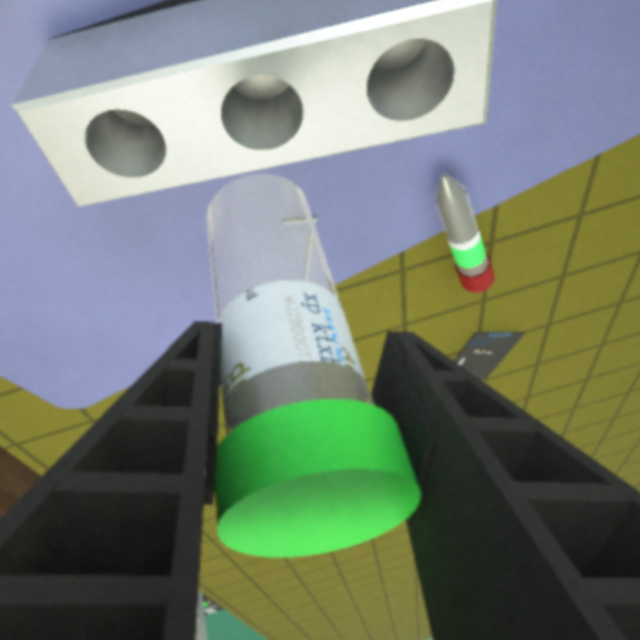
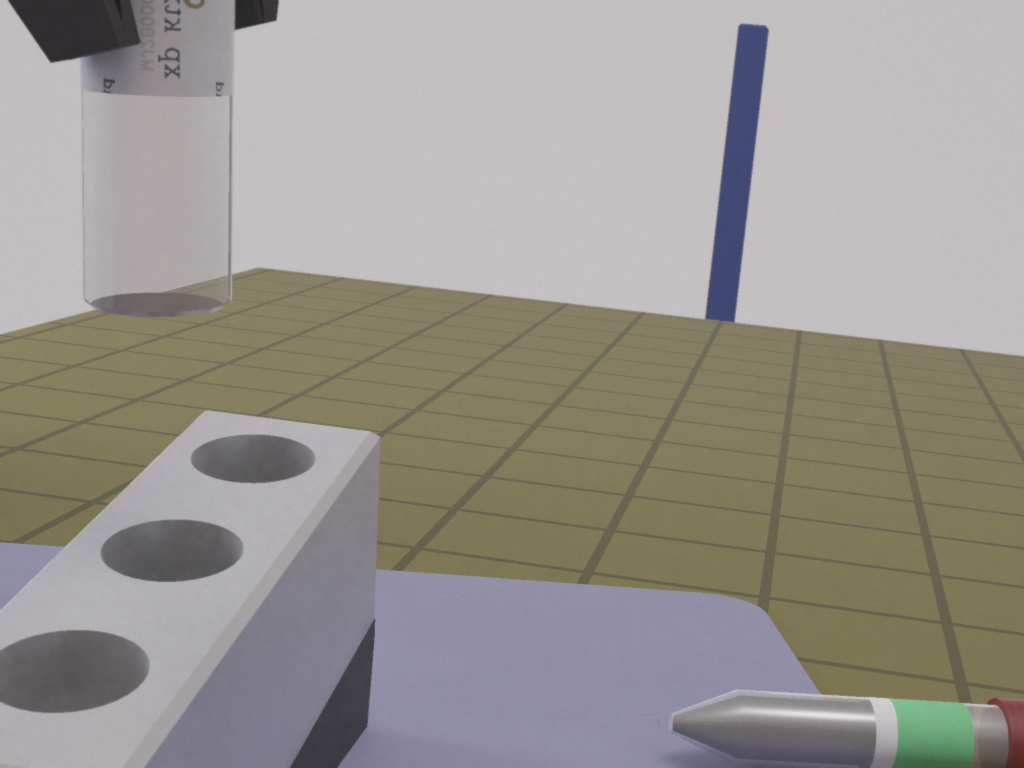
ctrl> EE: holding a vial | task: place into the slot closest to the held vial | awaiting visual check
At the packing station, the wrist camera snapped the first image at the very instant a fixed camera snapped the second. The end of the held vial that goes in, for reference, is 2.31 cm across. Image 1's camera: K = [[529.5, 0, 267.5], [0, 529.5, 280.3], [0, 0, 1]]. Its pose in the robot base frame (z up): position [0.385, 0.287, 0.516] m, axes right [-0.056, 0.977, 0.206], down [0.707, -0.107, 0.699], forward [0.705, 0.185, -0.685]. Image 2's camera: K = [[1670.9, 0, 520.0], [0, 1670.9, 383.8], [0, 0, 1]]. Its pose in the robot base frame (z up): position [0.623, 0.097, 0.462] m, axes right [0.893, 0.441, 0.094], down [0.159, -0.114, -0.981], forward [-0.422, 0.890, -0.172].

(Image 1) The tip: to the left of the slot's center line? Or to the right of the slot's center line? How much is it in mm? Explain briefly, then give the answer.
Tip at x=257, y=215, slot at x=262, y=115
Gap along the axis ≈ 43.7 mm
Pushed straight in, it lands at x=255, y=112
Its miss has a component of 6.5 px to the left
Scale that way ≈ 3.56 px/mm
Offset = 6.5 / 3.56 = 1.8 mm
Final answer: 1.8 mm left
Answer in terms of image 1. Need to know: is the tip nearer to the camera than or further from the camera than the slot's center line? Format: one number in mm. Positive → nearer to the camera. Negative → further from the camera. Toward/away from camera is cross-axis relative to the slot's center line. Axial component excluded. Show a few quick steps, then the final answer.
Image 1: tip at x=257, y=215, slot at x=262, y=115
Image 2: tip at x=157, y=304, slot at x=172, y=549
Let g be the gap along the axis, d the offset away from image 1's camera, and s the offset to the right in image 1
s ≈ -1.8 mm
In image 1 it looks 21.5 mm out along the axis: 0.51 g + 0.86 d + 0.01 s = 21.5
In image 2 it looks 38.7 mm out along the axis: 0.9 g - 0.25 d + 0.37 s = 38.7
Solving: g = 43.5 mm, d = -0.8 mm
Final answer: 0.8
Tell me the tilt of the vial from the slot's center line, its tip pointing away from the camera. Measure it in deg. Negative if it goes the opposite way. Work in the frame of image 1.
4
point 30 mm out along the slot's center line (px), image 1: x=264, y=180
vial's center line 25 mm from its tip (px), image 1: x=273, y=293
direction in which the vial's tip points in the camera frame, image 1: [-0.14, -0.69, 0.71]
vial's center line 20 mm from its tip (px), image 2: x=157, y=177
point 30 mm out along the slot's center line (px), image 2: x=170, y=382
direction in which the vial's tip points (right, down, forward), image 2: [-0.05, 0.97, 0.23]
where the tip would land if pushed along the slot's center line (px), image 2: x=161, y=552
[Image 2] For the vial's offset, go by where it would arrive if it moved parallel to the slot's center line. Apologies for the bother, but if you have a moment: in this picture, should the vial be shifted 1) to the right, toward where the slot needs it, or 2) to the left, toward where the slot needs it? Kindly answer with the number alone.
1
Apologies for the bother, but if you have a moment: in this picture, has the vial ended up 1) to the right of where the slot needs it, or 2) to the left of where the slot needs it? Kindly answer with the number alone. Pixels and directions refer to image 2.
2
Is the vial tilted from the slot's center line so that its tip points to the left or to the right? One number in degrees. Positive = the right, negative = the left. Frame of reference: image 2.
-1
